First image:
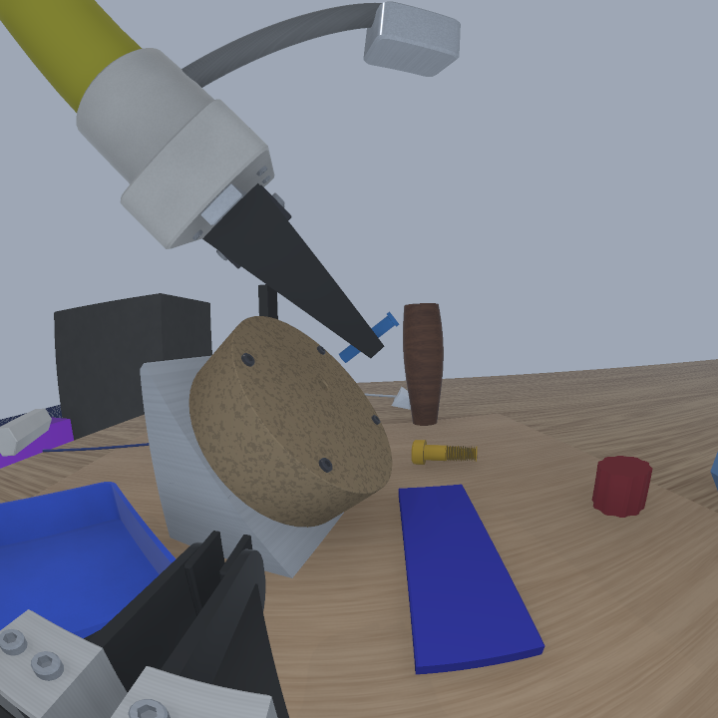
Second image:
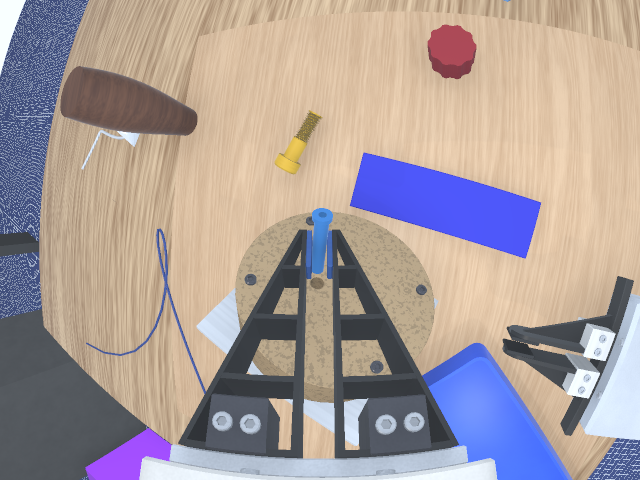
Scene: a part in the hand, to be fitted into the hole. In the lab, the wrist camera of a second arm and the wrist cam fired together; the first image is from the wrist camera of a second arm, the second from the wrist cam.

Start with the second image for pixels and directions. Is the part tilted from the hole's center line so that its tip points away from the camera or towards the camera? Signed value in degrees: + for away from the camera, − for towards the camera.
-5

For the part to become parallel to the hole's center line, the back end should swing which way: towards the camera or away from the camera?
towards

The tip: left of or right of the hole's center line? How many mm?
left, 2 mm

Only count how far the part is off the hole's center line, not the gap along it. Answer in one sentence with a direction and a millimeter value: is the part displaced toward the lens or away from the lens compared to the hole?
It is displaced 4 mm toward the lens.

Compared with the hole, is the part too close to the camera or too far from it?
Too close
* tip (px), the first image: (342, 358)
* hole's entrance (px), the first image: (323, 385)
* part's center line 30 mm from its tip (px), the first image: (388, 322)
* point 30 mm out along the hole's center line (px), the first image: (365, 348)
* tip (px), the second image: (317, 268)
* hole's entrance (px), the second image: (317, 282)
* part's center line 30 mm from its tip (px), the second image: (321, 221)
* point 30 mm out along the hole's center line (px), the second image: (327, 247)
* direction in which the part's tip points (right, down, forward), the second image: [-0.08, 0.72, 0.69]
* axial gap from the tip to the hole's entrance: 17 mm
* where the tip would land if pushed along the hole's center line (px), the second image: (312, 287)
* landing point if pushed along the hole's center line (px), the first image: (319, 378)
